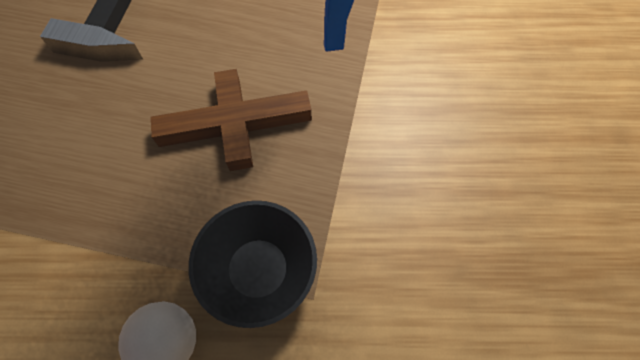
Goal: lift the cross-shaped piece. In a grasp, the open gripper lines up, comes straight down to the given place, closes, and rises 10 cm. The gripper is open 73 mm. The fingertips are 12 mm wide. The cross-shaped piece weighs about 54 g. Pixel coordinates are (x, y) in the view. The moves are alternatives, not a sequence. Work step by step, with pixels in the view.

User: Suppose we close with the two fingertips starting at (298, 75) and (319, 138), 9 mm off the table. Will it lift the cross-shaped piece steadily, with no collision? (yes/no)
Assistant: Way in: clear.
The fingers overlap it by 10 mm from their tips.
Width at the pads: 21 mm
Once gripped, the pads press on it head-on.
Weight: about 54 g
Center of mass: (233, 118), 70 mm horizontally from the middle of where it's gripped
The pads can hold that.
Answer: yes

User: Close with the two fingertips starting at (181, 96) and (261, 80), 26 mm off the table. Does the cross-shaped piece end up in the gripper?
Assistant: Way in: clear.
Between the pads: nothing. They close 7 mm short of it.
Answer: No

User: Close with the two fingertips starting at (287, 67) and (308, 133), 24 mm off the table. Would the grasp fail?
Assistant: Way in: clear.
Between the pads: nothing. They close 5 mm short of it.
Answer: Yes

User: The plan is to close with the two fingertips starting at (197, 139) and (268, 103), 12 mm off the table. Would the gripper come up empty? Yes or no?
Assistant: Way in: a finger hits the cross-shaped piece at (270, 102).
Answer: Yes

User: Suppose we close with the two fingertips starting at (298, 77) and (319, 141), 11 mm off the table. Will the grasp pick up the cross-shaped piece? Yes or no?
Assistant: Way in: clear.
The fingers overlap it by 8 mm from their tips.
Width at the pads: 21 mm
Once gripped, the pads press on it head-on.
Weight: about 54 g
Center of mass: (233, 118), 69 mm horizontally from the middle of where it's gripped
The pads can hold that.
Answer: Yes

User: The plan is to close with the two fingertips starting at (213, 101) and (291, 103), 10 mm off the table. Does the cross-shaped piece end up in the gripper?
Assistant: Way in: a finger hits the cross-shaped piece at (291, 93).
Answer: No
